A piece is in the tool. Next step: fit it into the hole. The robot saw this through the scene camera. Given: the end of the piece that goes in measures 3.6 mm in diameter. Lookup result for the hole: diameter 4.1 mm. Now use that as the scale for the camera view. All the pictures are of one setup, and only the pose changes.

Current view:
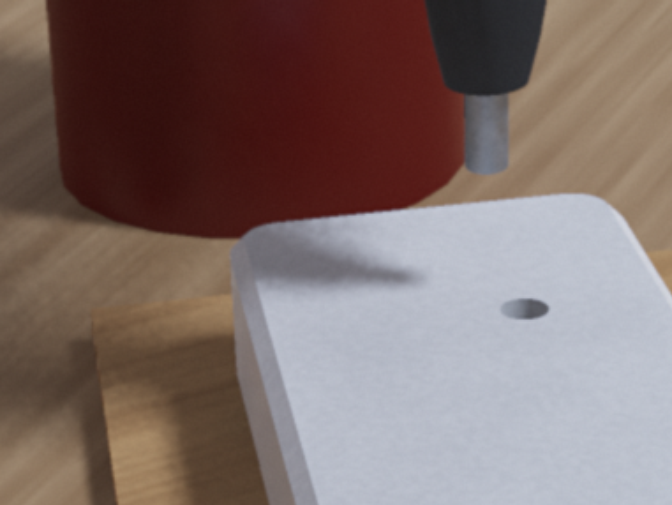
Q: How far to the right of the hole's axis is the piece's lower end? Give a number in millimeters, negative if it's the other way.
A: -3.1
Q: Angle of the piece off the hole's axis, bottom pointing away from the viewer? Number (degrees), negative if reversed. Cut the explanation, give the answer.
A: 0.0

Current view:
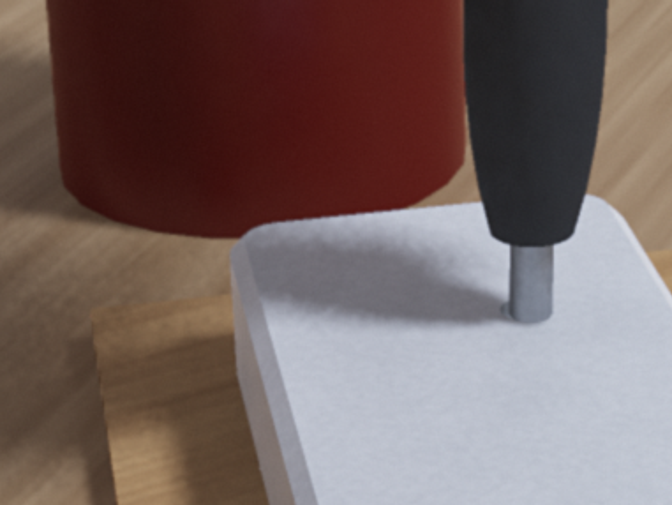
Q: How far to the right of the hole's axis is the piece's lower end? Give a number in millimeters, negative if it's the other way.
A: 0.5
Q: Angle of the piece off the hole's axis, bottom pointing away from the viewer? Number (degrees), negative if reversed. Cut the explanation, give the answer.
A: -1.1

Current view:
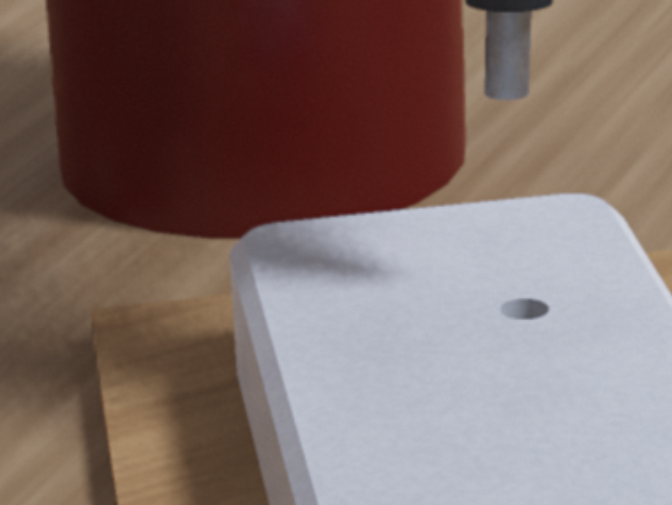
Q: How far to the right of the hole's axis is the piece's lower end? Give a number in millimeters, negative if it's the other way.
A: -1.5
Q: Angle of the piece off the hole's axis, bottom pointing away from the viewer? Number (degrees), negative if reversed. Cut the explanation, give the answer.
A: -6.2

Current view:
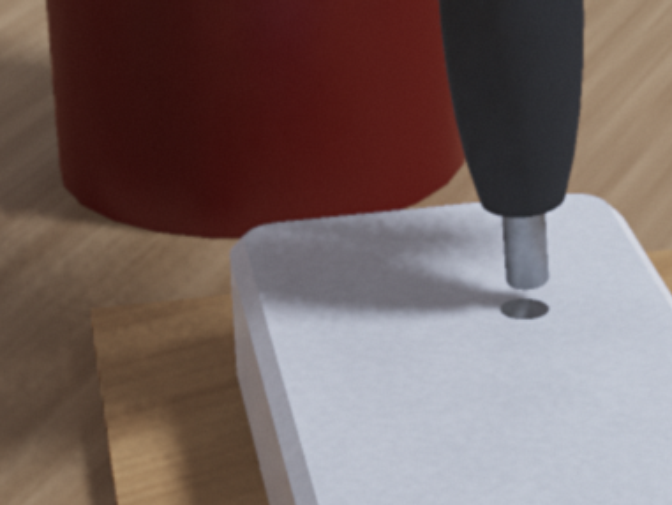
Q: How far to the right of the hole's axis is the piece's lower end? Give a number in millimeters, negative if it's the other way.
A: 0.2
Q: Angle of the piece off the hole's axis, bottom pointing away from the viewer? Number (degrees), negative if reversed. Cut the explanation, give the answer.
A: 2.3

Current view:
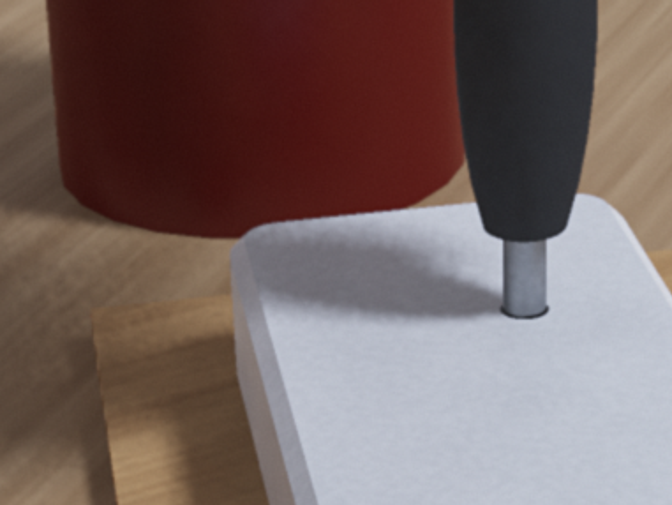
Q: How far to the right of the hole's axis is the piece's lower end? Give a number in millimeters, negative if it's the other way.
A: 0.0
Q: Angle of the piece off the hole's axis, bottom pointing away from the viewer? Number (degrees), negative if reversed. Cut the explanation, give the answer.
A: 0.0

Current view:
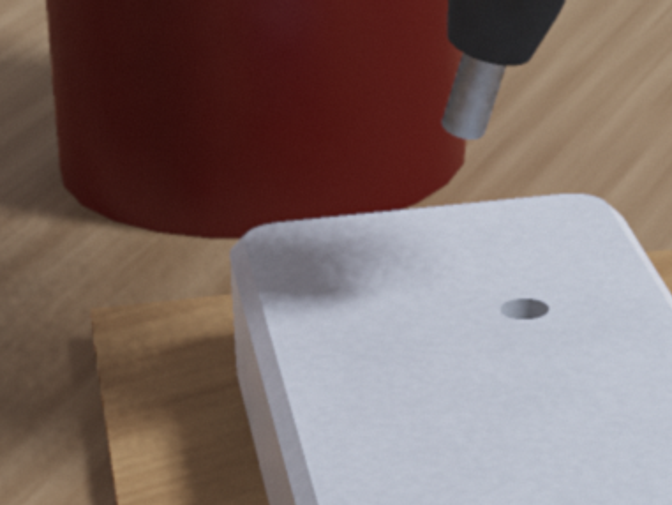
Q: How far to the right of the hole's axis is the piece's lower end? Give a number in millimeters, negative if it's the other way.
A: -4.9
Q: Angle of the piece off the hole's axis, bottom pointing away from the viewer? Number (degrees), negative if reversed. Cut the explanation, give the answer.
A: 3.9

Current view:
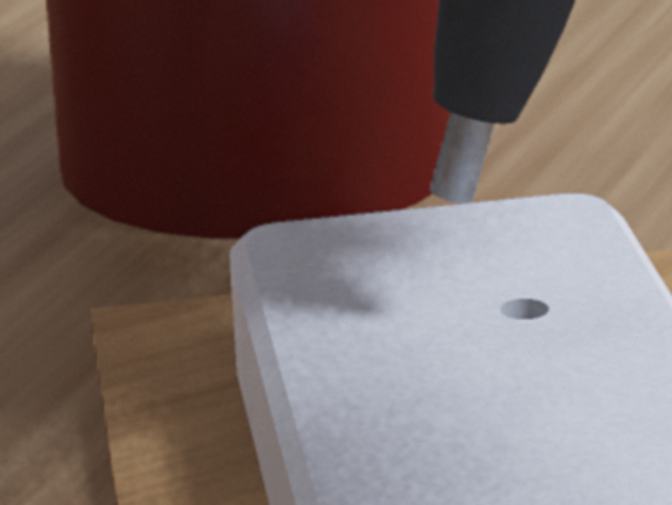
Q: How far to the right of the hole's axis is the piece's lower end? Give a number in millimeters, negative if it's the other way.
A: -5.9
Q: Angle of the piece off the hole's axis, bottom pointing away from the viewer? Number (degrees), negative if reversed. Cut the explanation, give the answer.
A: -5.1

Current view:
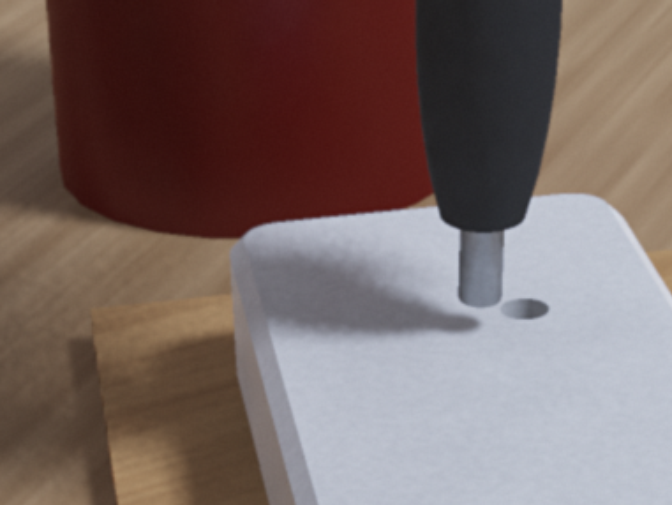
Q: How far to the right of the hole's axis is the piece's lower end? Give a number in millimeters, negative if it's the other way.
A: -3.6
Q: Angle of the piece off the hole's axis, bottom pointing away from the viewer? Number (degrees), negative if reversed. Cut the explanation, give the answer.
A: 0.6
